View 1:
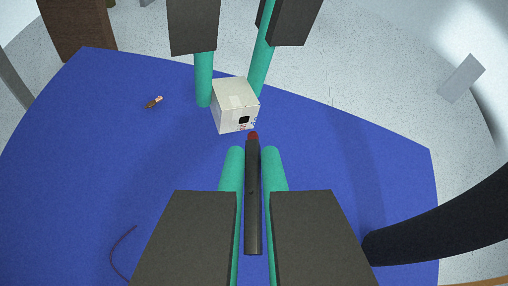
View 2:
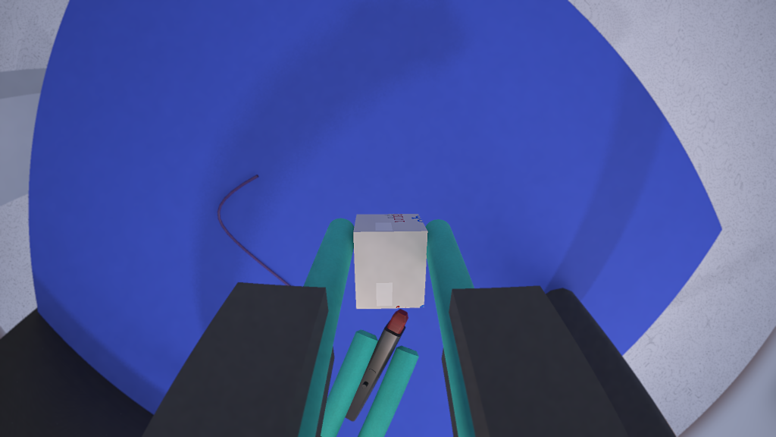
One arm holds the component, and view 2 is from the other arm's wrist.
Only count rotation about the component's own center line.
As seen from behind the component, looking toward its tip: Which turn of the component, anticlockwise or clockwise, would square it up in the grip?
Clockwise
